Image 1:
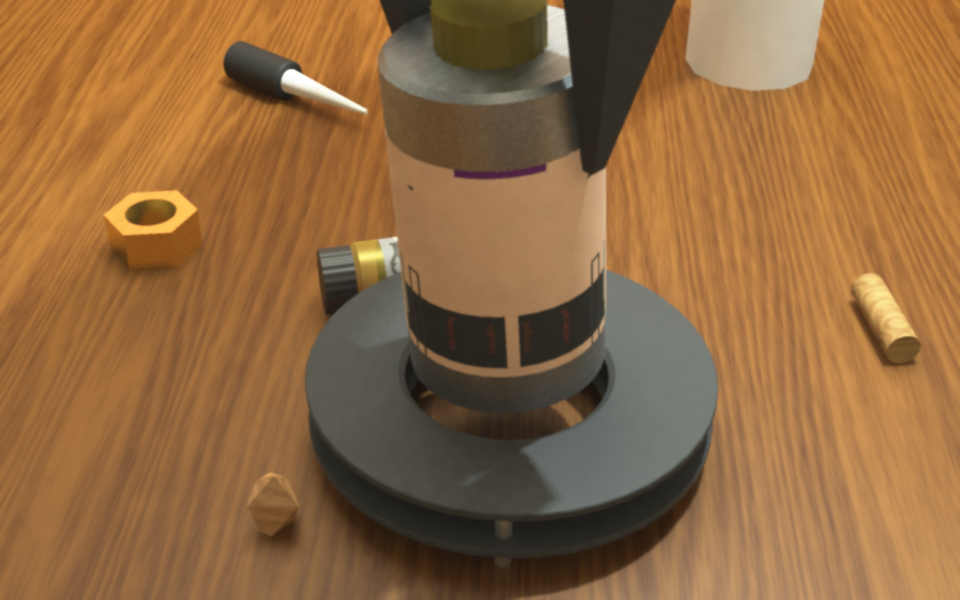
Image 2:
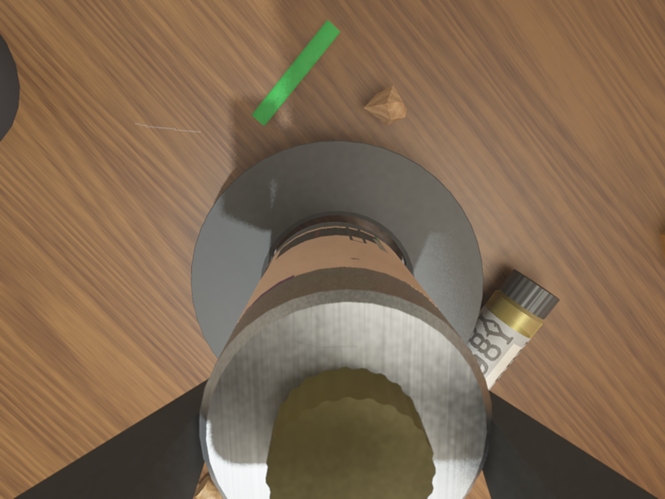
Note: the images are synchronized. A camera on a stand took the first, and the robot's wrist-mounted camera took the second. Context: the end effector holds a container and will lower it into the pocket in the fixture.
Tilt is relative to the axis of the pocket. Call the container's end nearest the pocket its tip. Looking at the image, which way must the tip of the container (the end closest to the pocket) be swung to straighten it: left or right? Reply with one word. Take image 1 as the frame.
left
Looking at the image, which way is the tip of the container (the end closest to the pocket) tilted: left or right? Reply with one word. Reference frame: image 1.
right
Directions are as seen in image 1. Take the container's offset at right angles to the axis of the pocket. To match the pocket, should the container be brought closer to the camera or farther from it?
Farther
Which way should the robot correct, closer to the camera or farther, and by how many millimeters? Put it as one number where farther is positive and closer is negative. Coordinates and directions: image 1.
+1.2 mm
